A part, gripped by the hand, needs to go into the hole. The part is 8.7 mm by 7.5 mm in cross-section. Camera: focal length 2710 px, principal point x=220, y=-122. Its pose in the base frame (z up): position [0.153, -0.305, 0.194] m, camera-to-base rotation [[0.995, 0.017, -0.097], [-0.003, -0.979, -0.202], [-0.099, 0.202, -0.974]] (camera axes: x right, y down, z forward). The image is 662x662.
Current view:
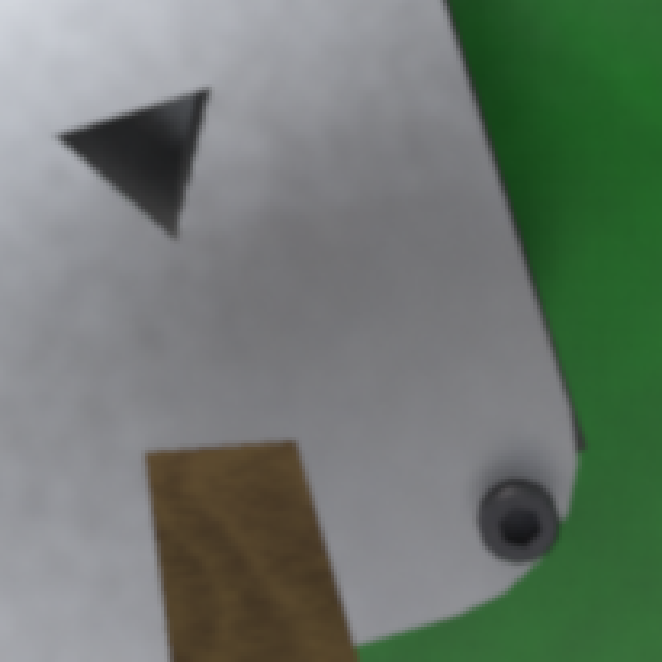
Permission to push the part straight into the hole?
Not yet. Tilt the part's tail end 4 degrees to the left and 2 degrees away from the viewer, pivoting on its tip. Roll it 15 degrees anticlockwise, as seen from its tail end. Move the part 5 mm to the left and 12 mm toward the viewer. Then slide it straight in.
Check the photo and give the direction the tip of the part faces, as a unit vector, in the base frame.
[-0.17, -0.06, -0.98]
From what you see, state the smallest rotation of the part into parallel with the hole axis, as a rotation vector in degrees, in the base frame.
[2, -4, 0]
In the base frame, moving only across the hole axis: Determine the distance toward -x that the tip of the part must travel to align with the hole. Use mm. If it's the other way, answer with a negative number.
5
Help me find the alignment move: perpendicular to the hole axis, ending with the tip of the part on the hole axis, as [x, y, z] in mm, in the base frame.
[-4.9, 12.1, 0.1]
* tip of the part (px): x=222, y=488
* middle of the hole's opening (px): x=147, y=155
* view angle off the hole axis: 16 degrees
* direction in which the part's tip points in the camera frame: [-0.07, -0.14, 0.99]
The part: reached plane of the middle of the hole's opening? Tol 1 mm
no
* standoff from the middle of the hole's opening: 27 mm
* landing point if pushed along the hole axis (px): x=221, y=331
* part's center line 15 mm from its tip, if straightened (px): x=223, y=602
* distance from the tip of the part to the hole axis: 13 mm
